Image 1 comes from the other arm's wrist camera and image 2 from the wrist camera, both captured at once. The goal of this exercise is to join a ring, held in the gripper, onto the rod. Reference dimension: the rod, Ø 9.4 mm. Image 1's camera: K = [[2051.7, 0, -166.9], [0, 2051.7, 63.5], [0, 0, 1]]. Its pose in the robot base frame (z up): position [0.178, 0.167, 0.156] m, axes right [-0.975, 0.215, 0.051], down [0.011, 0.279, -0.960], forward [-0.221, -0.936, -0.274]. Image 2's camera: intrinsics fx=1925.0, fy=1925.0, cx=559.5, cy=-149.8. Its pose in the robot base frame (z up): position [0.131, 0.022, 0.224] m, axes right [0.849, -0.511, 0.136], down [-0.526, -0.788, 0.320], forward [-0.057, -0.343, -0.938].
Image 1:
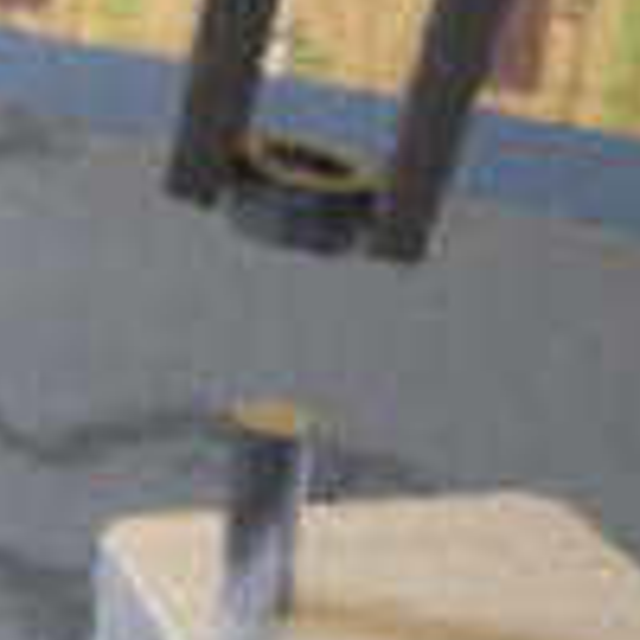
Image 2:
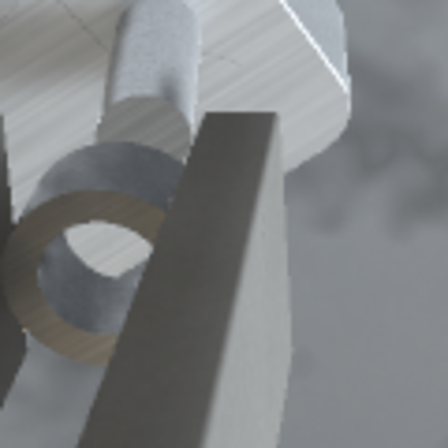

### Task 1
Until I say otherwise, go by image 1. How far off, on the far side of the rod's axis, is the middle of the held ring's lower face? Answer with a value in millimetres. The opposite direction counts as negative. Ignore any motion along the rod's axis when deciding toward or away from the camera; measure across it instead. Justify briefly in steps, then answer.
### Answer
Image 1: leading end at x=290, y=228, rod at x=275, y=417
Image 2: leading end at x=124, y=225, rod at x=143, y=137
Let g be the gap along the axis, d the offset away from image 1's camera, and s the offset to the right in image 1
s ≈ -0.8 mm
In image 1 it looks 21.9 mm out along the axis: 0.91 g + 0.41 d = 21.9
In image 2 it looks 7.6 mm out along the axis: 0.46 g + 0.86 d + 0.24 s = 7.6
Solving: g = 26.3 mm, d = -5.0 mm
Answer: -5.0
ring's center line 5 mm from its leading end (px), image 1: x=301, y=188
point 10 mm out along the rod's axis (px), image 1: x=284, y=342
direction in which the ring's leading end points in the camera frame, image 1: [-0.18, 0.93, 0.31]
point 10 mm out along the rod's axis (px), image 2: x=136, y=186
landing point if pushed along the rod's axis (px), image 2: x=145, y=91
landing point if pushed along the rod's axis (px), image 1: x=266, y=433

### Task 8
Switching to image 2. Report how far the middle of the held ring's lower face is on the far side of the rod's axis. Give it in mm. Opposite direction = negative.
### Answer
-5.0

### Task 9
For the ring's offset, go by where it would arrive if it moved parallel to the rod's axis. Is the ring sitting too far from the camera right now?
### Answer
No

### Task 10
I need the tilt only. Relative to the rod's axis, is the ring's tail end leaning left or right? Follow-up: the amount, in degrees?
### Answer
8 degrees left

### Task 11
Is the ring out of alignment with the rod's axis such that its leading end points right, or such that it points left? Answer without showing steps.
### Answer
right
